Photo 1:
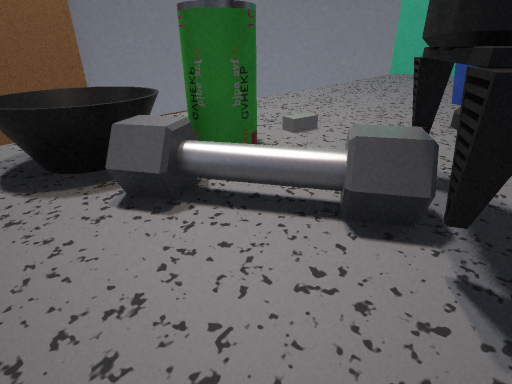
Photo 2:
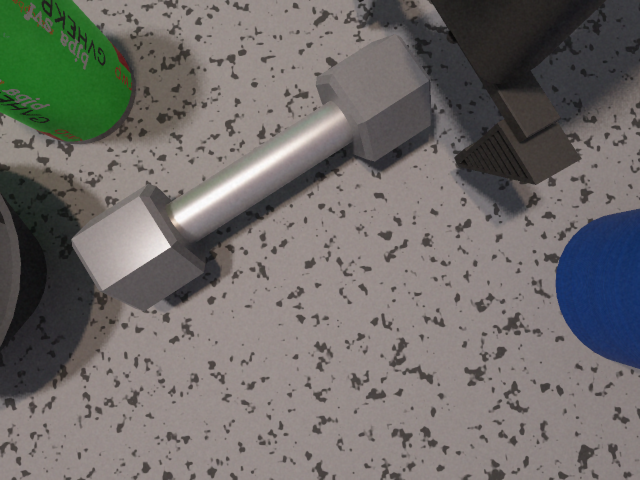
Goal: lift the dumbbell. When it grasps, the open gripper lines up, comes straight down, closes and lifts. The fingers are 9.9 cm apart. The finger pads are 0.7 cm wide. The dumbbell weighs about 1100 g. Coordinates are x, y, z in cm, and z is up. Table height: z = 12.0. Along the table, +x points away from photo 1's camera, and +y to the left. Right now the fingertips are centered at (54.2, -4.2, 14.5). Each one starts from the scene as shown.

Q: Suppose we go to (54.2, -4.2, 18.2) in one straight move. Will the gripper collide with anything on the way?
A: No

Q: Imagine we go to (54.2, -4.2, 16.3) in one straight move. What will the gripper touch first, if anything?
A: Nothing

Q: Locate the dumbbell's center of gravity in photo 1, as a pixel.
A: (260, 164)

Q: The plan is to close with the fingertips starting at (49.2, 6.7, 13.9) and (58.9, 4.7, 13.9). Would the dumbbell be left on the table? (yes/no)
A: no

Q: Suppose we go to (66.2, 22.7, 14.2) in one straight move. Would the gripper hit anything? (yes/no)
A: yes

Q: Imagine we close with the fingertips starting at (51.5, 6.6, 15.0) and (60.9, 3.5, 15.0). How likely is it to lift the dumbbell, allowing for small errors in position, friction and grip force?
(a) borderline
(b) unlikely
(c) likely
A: a

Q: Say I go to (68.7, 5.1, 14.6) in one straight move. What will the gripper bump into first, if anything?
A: The dumbbell

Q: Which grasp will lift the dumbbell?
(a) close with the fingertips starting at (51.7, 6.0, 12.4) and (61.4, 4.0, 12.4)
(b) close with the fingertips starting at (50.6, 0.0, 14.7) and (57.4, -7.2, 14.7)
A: (a)

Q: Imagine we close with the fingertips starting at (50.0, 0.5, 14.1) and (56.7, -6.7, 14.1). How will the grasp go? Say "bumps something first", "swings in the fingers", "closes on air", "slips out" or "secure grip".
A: slips out

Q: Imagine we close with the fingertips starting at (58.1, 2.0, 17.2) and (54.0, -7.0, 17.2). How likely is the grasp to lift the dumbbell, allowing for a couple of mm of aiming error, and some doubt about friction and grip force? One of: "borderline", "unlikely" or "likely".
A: unlikely
